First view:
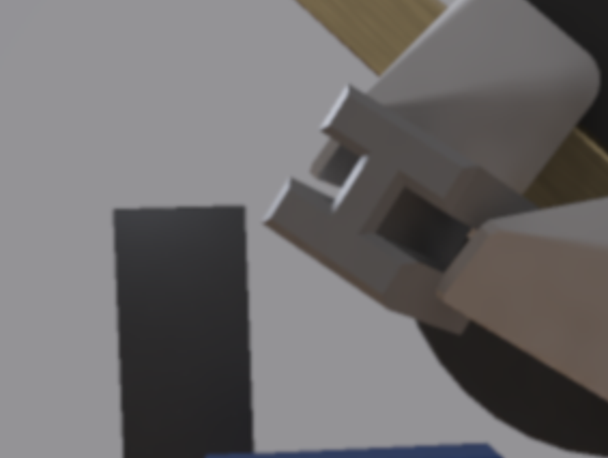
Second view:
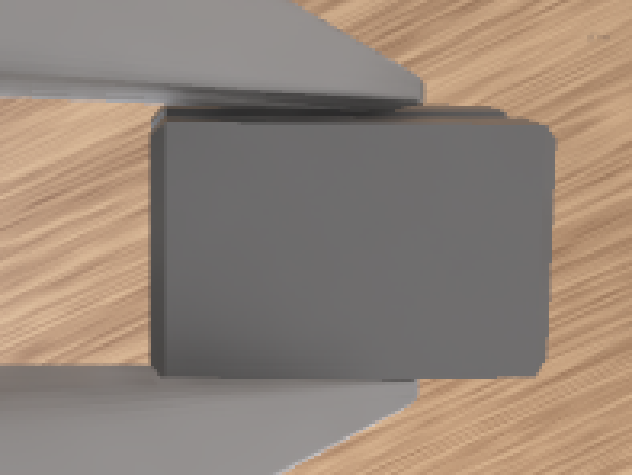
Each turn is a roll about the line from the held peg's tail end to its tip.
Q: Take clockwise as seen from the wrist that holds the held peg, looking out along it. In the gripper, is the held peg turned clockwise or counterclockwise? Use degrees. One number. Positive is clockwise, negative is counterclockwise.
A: 10

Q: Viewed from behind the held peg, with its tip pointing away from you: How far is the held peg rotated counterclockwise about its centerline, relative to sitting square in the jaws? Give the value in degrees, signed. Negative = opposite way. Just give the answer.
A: -10

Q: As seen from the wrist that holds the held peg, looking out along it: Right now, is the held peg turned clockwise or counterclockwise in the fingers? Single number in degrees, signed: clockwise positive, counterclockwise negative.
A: 10

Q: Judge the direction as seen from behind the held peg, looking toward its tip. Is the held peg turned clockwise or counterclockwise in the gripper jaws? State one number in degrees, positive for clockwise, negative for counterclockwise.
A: 10
